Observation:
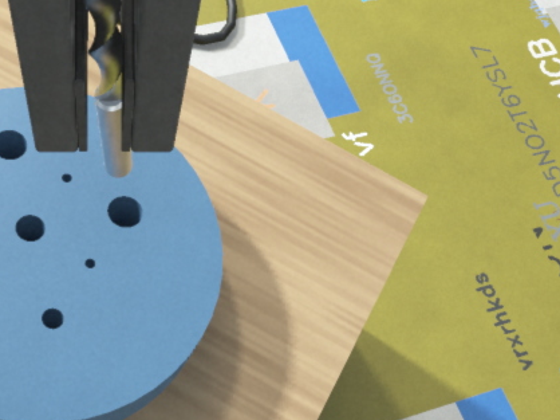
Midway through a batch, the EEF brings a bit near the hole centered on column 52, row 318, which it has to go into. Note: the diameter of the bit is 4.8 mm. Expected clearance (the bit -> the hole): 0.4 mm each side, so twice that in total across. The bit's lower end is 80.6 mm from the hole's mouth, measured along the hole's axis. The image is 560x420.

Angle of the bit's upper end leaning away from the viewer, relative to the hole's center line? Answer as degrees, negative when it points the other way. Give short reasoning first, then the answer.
Bottom at [118, 165]
30 mm back along its center line: [109, 81]
If it were straight, that would be at [146, 55]
The difference has a component of 30.7 px toward the viewer
At about 5.78 px/mm, that's 30.7 / 5.78 = 5.3 mm
Its upper end leans asin(5.3 / 30) = 10° that way, so its bottom points away from the viewer
=> -10
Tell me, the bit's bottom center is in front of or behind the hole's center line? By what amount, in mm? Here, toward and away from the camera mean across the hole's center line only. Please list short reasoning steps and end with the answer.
Bottom at [118, 165], hole at [52, 318]
Gap along the axis ≈ 80.6 mm
Pushed straight in, it lands at [76, 333]
Its miss has a component of 9.2 px toward the viewer
Scale that way ≈ 3.72 px/mm
Offset = 9.2 / 3.72 = 2.5 mm
=> in front, 2.5 mm
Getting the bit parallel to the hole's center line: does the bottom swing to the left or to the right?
left
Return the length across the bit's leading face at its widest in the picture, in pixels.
23 px
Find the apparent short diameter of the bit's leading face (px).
21 px
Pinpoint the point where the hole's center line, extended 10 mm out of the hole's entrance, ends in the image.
[55, 303]
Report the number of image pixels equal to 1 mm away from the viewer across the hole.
3.7
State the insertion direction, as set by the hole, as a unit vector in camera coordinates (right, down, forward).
[-0.12, 0.41, 0.90]
